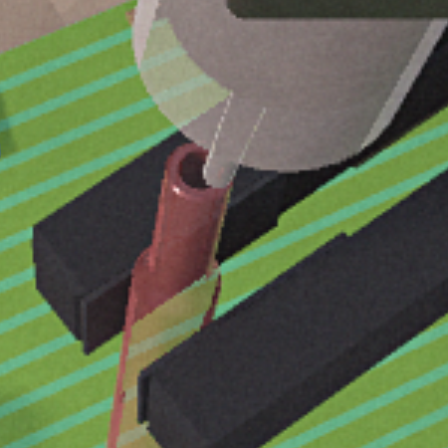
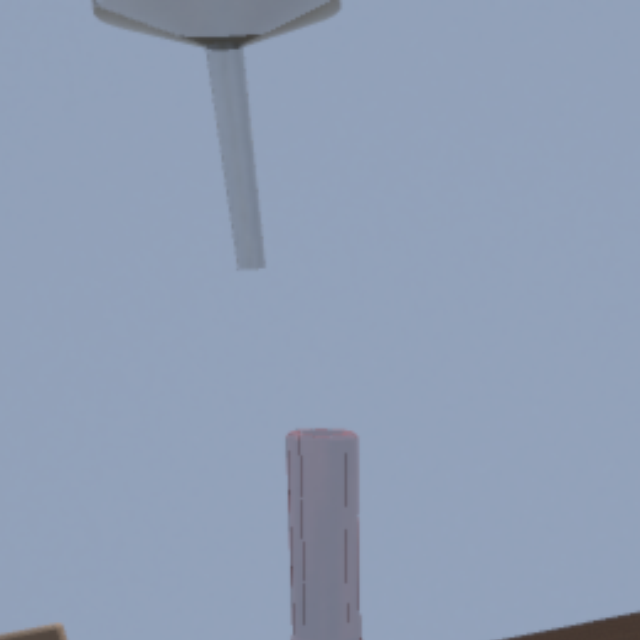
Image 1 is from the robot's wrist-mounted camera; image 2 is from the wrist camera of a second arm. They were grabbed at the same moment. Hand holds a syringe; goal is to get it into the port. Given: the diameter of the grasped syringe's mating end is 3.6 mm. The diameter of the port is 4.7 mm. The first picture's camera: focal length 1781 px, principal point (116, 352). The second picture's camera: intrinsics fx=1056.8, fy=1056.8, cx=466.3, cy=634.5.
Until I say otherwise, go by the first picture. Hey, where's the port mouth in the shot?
(200, 169)
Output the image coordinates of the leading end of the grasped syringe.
(217, 174)
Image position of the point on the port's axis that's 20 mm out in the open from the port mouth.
(221, 65)
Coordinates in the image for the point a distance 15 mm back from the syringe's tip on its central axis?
(250, 96)
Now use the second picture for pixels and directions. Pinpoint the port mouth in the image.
(322, 432)
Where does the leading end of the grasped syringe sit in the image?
(251, 269)
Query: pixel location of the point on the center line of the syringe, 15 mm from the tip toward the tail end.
(232, 109)
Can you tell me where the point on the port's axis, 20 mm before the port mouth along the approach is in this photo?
(317, 225)
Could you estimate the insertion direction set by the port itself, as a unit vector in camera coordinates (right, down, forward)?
[-0.02, 0.95, 0.30]
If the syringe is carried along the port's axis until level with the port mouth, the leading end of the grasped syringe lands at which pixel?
(258, 424)
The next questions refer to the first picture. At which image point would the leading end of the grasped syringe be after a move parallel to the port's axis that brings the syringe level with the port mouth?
(200, 251)
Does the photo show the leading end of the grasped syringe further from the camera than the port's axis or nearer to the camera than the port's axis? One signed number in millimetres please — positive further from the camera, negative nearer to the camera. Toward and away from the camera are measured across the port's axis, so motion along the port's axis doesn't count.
-9
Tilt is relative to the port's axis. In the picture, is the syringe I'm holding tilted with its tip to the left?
Yes
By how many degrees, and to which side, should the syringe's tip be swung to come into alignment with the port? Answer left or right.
5 degrees, right
